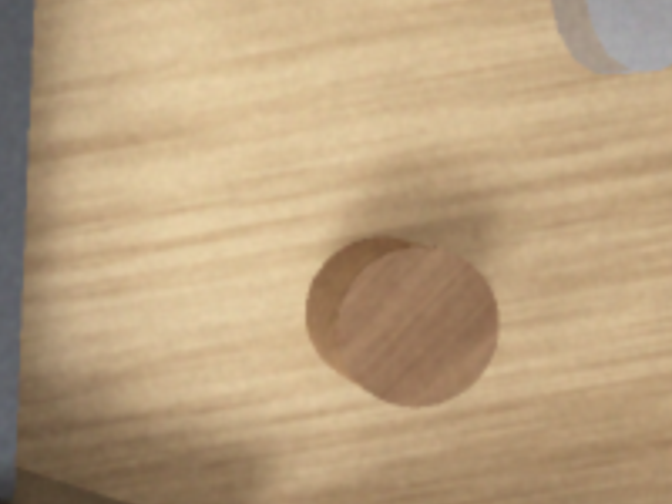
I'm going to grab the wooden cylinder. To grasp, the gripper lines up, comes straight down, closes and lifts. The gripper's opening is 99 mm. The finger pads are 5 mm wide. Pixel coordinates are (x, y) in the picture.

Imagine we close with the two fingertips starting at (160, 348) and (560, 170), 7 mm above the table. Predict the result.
It slips out as the fingers close.
